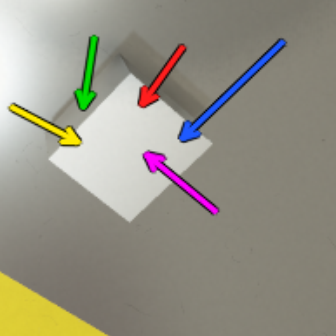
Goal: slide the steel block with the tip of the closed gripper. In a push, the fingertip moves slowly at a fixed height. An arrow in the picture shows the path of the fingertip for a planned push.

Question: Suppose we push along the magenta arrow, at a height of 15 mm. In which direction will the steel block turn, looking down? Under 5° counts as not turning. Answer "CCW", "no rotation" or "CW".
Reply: no rotation
